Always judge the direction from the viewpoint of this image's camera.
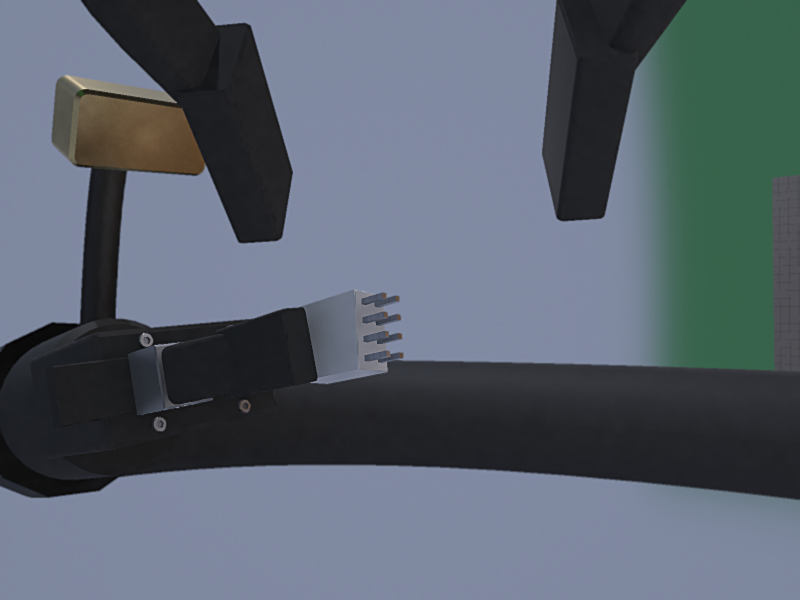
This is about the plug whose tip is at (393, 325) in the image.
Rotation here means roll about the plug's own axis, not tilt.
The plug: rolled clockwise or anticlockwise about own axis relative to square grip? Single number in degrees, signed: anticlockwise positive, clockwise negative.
-11
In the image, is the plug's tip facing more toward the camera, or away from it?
Toward
